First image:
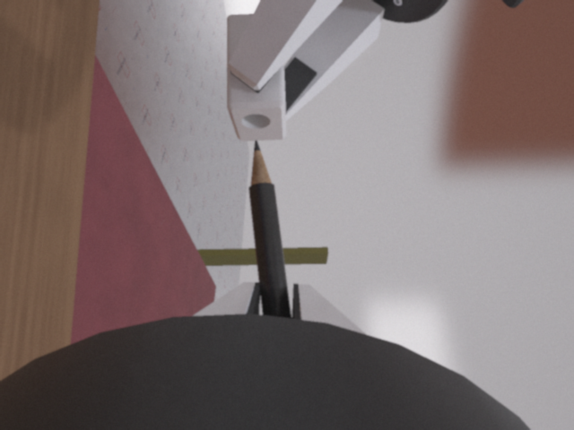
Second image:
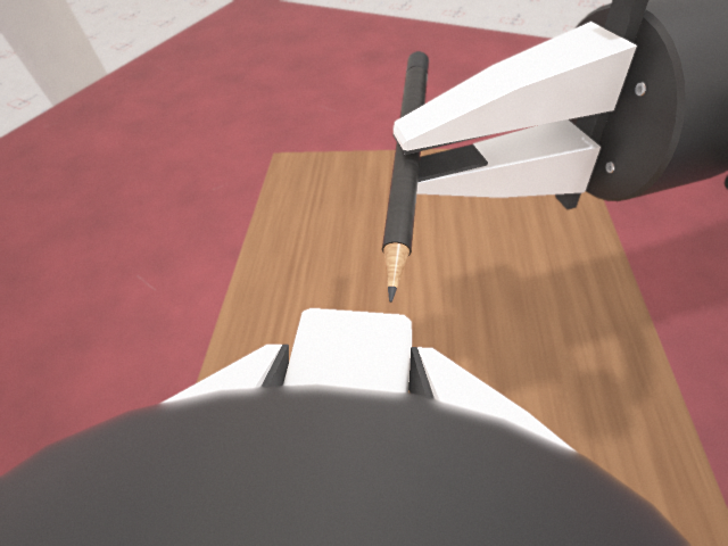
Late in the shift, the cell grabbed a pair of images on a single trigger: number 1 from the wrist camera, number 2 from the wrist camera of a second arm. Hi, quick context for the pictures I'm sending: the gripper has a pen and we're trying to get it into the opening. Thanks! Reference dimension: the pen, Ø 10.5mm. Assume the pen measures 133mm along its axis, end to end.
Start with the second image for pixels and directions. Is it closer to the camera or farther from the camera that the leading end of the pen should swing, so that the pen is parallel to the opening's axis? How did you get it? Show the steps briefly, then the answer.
Leading end at [390, 301]
50 mm back along its center line: [403, 187]
If it were straight, that would be at [403, 195]
The difference has a component of 8.7 px closer to the camera
At about 1.91 px/mm, that's 8.7 / 1.91 = 4.6 mm
Its back end leans asin(4.6 / 50) = 5° that way, so its leading end points farther from the camera
Final answer: Closer
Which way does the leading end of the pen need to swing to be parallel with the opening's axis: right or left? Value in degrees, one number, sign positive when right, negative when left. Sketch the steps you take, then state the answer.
Leading end at [390, 301]
50 mm back along its center line: [403, 187]
If it were straight, that would be at [403, 195]
The difference has a component of 1.3 px left
At about 2.56 px/mm, that's 1.3 / 2.56 = 0.5 mm
Its back end leans asin(0.5 / 50) = 1° that way, so its leading end points right
Final answer: -1
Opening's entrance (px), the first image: [256, 121]
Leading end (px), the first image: [256, 140]
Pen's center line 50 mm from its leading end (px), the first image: [270, 260]
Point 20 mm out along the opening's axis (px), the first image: [256, 164]
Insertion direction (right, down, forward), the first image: [-0.04, -0.97, 0.23]
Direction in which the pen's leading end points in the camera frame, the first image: [-0.13, -0.96, 0.23]
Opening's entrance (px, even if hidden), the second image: [372, 331]
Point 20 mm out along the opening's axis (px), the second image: [379, 279]
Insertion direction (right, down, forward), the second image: [-0.14, 0.80, -0.58]
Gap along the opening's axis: 11.3 mm
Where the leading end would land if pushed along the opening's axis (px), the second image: [386, 332]
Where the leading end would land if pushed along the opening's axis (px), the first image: [255, 116]
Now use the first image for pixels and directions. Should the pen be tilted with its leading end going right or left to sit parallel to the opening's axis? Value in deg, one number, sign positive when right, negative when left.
5
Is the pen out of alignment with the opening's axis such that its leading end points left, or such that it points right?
Left
